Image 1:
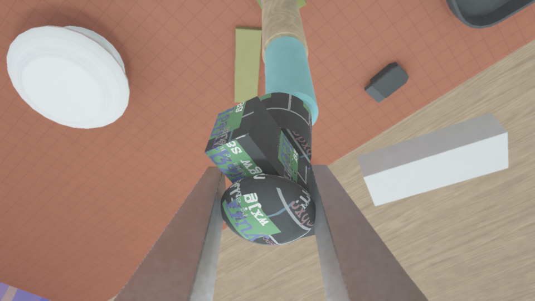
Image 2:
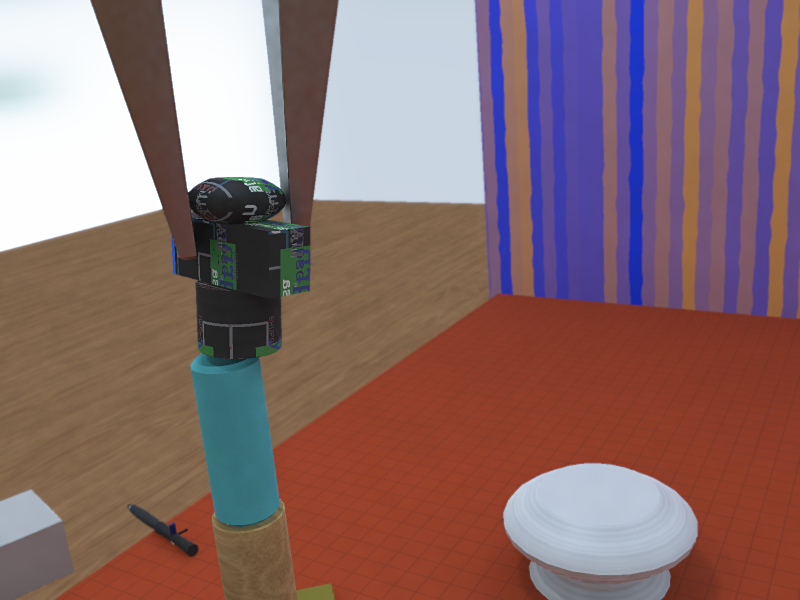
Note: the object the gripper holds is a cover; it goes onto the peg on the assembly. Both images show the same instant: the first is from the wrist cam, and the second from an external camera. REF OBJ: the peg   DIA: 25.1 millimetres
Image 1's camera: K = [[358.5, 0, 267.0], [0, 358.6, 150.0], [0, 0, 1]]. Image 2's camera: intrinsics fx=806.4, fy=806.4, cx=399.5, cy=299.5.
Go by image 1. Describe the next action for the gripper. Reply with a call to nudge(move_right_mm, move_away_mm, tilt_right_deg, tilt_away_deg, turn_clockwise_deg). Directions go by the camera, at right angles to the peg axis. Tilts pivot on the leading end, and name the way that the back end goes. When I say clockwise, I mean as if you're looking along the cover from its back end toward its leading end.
nudge(6.0, 0.8, 7, -1, 0)
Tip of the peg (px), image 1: (292, 116)
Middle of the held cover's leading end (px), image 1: (279, 119)
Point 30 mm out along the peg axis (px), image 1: (297, 158)
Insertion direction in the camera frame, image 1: [-0.01, -0.65, 0.76]
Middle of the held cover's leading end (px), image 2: (240, 347)
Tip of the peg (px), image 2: (224, 355)
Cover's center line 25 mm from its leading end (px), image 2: (238, 280)
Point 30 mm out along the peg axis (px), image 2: (212, 277)
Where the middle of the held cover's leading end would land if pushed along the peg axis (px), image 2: (241, 353)
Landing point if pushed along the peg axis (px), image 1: (279, 116)
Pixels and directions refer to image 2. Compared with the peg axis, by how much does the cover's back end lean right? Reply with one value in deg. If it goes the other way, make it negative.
6.6
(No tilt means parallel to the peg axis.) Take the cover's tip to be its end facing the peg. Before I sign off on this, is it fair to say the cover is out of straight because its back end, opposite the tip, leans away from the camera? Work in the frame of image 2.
Yes
